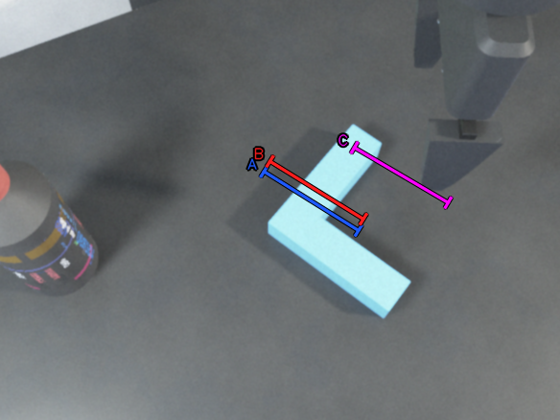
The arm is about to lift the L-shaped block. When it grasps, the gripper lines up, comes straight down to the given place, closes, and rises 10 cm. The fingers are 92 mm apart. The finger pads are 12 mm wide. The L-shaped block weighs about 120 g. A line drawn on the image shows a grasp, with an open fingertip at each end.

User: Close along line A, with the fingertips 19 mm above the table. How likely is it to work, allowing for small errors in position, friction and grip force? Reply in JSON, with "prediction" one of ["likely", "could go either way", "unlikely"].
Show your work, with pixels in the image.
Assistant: Open fingertips: (264, 171) and (358, 230)
Way in: clear.
The fingers overlap it by 4 mm from their tips.
Width at the pads: 29 mm
Once gripped, the pads press on it head-on.
Weight: about 120 g
Center of mass: (336, 220), 24 mm horizontally from the middle of where it's gripped
The pads can hold that.
Answer: {"prediction": "likely"}
